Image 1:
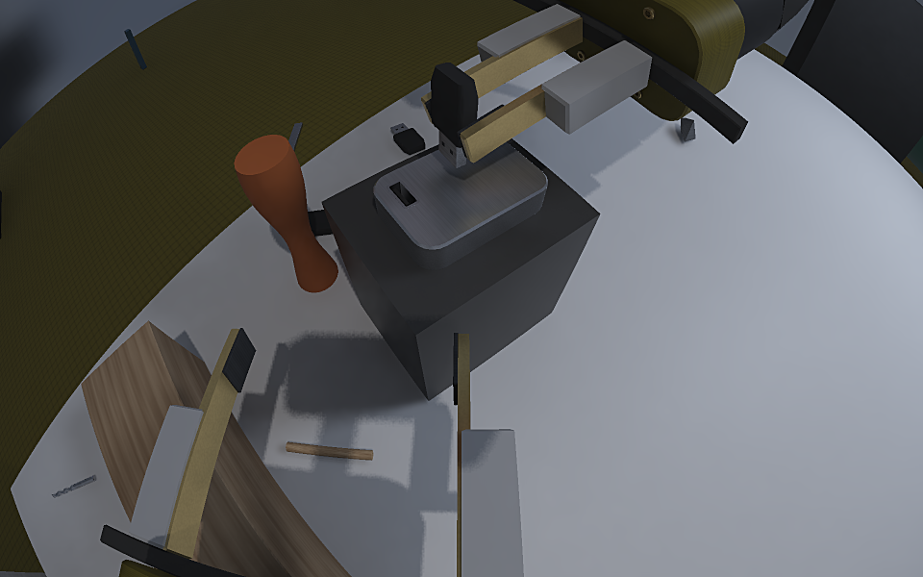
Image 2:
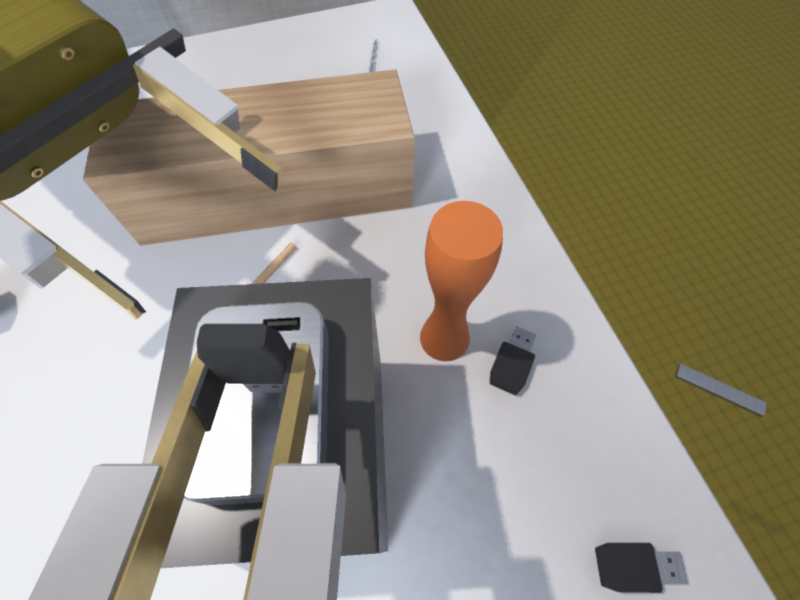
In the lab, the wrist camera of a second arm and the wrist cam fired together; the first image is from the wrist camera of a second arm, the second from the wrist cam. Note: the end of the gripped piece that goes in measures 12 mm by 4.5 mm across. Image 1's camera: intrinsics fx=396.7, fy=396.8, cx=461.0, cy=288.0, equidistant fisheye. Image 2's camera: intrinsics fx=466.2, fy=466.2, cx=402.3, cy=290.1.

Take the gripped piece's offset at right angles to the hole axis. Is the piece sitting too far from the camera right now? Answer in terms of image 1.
Yes
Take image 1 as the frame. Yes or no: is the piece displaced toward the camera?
No
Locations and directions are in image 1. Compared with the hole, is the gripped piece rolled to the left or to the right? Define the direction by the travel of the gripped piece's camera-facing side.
Left
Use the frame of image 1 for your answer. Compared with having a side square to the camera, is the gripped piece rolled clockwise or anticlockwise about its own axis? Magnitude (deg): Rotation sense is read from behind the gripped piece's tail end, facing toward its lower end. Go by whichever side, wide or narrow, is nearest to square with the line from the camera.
Anticlockwise, 33°
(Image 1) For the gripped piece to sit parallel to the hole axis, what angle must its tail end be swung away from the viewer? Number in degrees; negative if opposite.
0
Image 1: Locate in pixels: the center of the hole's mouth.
(402, 193)
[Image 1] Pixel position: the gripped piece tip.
(452, 157)
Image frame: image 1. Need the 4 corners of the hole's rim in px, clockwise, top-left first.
(388, 187), (399, 181), (417, 201), (406, 207)
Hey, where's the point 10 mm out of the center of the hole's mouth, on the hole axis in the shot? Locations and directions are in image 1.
(400, 174)
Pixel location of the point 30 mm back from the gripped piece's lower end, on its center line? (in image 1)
(453, 88)
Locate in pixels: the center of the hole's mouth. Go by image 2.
(281, 324)
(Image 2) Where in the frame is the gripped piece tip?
(271, 384)
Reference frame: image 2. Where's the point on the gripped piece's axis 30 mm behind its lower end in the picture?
(240, 345)
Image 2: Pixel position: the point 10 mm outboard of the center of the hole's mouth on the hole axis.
(273, 310)
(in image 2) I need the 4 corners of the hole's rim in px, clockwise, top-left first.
(263, 319), (300, 317), (300, 330), (261, 332)
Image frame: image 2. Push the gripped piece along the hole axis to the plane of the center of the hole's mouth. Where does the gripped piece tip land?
(276, 391)
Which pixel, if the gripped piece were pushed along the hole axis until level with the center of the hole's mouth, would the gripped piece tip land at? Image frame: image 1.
(452, 169)
